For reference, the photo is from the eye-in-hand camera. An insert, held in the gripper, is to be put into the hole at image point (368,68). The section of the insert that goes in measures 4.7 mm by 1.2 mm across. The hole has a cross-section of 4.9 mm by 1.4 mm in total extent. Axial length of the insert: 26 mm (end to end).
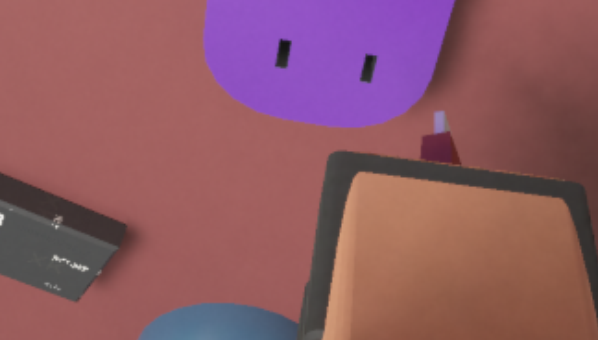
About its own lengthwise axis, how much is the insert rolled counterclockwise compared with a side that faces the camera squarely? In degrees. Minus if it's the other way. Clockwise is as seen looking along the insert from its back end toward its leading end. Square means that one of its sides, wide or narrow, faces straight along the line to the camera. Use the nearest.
13
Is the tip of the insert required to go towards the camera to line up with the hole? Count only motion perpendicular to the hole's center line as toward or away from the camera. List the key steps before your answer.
Leading end at (443, 123), hole at (368, 68)
Gap along the axis ≈ 8.7 mm
Pushed straight in, it lands at (443, 78)
Its miss has a component of 7.2 px away from the camera
Scale that way ≈ 5.51 px/mm
Offset = 7.2 / 5.51 = 1.3 mm
=> yes
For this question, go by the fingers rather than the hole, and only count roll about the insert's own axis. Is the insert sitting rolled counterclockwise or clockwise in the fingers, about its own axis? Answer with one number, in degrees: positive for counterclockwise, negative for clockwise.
25
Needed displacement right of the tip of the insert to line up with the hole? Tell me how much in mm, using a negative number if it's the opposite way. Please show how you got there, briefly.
Leading end at (443, 123), hole at (368, 68)
Gap along the axis ≈ 8.7 mm
Pushed straight in, it lands at (443, 78)
Its miss has a component of 74.9 px right
Scale that way ≈ 7.25 px/mm
Offset = 74.9 / 7.25 = 10.3 mm
=> -10.3
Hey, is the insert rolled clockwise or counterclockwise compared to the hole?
counterclockwise
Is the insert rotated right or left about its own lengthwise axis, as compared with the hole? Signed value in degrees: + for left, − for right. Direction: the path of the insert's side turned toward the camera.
27
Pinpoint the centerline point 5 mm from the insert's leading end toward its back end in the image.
(443, 152)
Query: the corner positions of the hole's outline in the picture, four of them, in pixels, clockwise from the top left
(366, 54), (377, 56), (370, 82), (360, 81)
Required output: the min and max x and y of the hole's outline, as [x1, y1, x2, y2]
[360, 54, 377, 82]
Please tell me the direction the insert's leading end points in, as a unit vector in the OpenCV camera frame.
[0.00, -0.59, 0.81]
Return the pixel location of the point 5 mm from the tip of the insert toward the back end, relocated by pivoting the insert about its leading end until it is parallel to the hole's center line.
(443, 151)
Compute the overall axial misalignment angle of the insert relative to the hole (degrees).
1 deg
